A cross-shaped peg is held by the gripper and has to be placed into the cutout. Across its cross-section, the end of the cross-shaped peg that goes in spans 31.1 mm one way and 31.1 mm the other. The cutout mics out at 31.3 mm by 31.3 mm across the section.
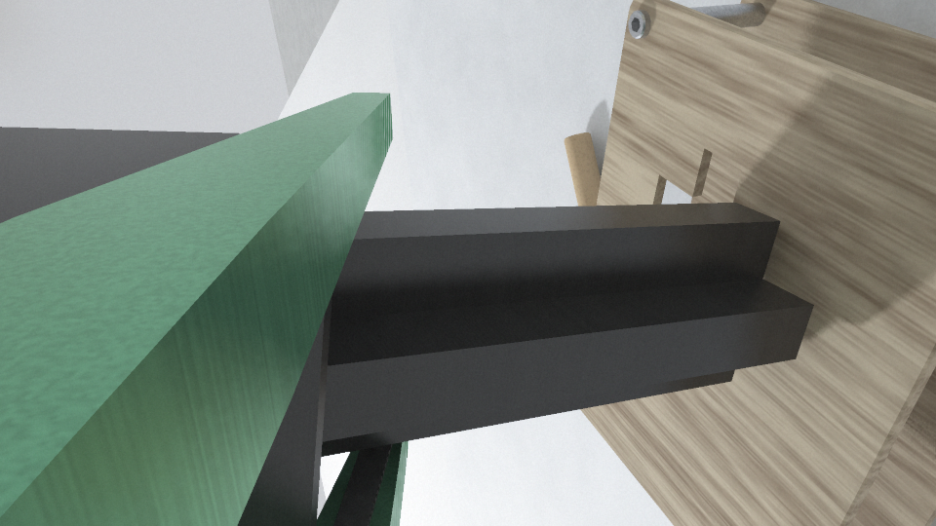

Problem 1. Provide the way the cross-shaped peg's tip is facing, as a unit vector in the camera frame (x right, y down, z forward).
[0.88, -0.06, 0.46]

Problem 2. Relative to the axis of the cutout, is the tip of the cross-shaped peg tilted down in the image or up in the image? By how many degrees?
down, 7.0°

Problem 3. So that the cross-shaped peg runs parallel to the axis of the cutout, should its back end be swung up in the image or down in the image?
down

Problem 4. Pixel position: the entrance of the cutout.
(703, 231)

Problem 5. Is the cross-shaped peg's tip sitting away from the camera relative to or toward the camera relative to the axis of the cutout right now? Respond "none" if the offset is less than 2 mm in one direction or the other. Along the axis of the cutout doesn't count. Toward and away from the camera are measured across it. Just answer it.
toward

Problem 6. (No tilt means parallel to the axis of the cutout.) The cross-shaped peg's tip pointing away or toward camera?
away

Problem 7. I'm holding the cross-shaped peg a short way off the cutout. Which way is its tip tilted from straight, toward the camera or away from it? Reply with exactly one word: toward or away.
away

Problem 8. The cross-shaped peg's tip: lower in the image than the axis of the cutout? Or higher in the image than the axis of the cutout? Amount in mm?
lower, 12.7 mm

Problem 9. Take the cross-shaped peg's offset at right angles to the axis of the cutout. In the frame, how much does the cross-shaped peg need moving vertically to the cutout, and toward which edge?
12.7 mm, toward the top edge

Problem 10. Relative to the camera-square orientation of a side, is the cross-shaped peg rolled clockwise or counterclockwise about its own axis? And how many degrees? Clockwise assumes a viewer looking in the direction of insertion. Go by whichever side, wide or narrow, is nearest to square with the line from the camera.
clockwise, 29.3°

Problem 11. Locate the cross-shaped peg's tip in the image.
(738, 292)

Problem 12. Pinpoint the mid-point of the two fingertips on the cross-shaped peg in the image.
(387, 272)

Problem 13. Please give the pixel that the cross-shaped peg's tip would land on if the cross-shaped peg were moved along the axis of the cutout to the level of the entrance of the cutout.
(754, 288)

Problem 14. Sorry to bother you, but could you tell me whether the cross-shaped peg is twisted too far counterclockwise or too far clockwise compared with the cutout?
Counterclockwise
